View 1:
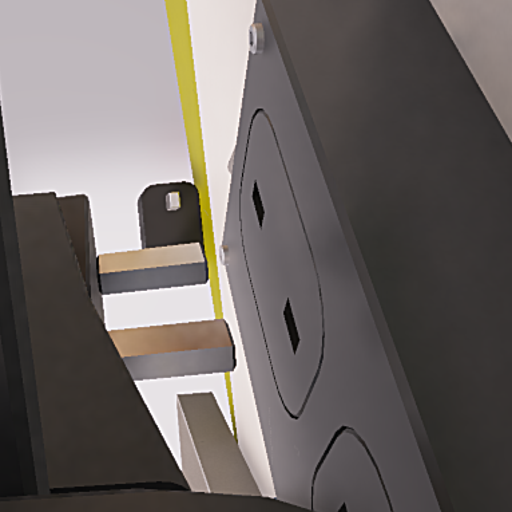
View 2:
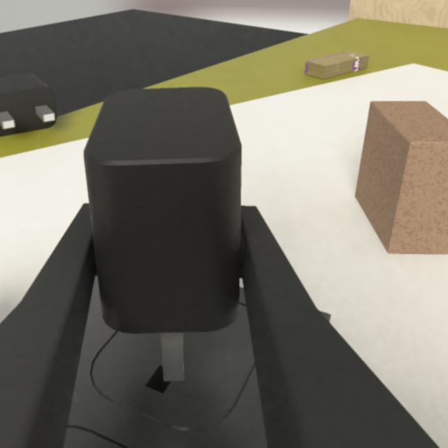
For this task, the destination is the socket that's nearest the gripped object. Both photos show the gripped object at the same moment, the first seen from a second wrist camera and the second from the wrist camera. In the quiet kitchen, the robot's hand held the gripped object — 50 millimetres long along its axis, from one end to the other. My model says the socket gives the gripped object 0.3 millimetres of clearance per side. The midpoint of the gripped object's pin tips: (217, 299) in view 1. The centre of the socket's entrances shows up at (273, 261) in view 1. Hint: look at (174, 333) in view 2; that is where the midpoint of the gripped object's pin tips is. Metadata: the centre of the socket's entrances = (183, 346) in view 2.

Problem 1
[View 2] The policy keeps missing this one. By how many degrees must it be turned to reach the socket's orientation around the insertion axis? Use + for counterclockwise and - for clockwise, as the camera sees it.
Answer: -27°

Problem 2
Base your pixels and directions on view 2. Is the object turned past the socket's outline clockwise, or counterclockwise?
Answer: counterclockwise

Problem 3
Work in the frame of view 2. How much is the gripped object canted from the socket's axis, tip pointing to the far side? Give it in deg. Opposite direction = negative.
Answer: -1

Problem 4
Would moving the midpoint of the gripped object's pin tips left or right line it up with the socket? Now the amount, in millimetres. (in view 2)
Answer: 2.1 mm right

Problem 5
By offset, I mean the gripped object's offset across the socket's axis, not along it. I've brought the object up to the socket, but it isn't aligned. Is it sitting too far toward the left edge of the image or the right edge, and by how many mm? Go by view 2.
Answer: The left edge, 2.1 mm

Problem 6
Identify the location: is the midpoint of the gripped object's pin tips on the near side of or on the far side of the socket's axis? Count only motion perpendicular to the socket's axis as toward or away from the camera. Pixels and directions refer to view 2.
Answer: Near side

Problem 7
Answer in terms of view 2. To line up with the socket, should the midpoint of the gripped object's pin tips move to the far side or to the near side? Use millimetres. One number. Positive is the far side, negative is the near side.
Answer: 5.8
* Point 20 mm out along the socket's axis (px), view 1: (139, 273)
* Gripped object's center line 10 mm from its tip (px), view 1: (148, 306)
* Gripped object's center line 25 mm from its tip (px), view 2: (169, 235)
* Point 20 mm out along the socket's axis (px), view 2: (183, 278)
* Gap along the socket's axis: 9.4 mm
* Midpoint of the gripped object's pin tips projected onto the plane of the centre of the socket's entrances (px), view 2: (174, 364)
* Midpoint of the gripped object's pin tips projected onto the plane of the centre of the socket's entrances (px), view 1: (283, 293)

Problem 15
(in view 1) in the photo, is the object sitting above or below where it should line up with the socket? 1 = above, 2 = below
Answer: 2

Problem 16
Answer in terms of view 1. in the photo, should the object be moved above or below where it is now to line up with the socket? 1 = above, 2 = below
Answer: 1

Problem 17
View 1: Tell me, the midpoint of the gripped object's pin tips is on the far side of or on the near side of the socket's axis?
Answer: Near side

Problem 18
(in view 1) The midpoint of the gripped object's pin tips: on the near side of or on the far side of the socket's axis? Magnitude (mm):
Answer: 3.8 mm to the near side
